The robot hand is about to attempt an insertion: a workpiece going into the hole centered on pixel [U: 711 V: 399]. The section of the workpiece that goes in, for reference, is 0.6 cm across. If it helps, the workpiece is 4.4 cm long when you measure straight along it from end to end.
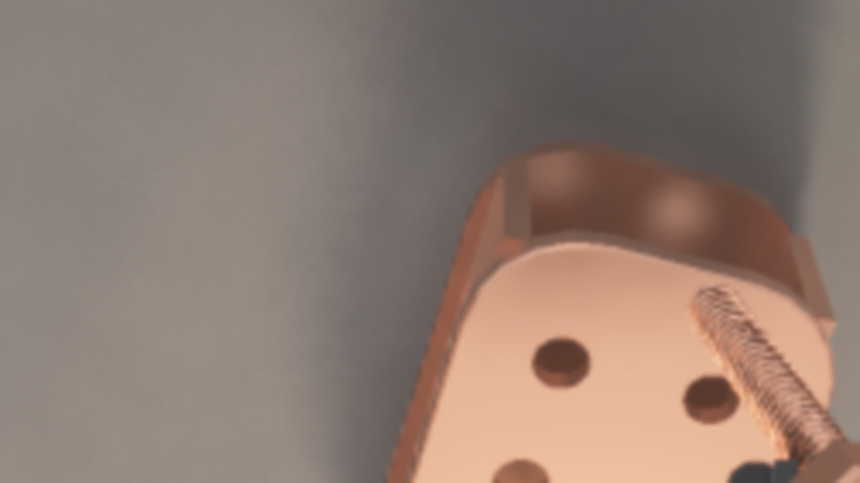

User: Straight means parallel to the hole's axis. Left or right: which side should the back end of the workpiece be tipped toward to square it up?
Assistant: Left
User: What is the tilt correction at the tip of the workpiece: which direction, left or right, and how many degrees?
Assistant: Right, 12°
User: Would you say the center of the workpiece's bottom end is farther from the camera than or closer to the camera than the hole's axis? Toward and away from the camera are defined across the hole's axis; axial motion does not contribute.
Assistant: closer
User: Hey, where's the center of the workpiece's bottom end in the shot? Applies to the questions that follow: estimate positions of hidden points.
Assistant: [712, 308]
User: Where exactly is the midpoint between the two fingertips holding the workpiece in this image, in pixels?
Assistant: [856, 479]
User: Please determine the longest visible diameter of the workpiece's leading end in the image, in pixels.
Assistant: 55 px
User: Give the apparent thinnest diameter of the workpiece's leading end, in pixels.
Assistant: 47 px
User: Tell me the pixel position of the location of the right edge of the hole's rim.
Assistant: [740, 394]
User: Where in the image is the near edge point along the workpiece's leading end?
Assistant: [708, 284]
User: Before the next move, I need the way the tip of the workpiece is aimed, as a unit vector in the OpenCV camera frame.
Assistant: [-0.36, -0.38, 0.85]
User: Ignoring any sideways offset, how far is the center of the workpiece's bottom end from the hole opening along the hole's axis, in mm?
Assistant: 10.0 mm
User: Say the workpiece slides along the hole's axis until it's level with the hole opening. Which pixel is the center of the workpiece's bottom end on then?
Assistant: [704, 266]
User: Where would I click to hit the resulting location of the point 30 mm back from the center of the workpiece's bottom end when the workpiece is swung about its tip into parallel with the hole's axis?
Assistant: [742, 457]
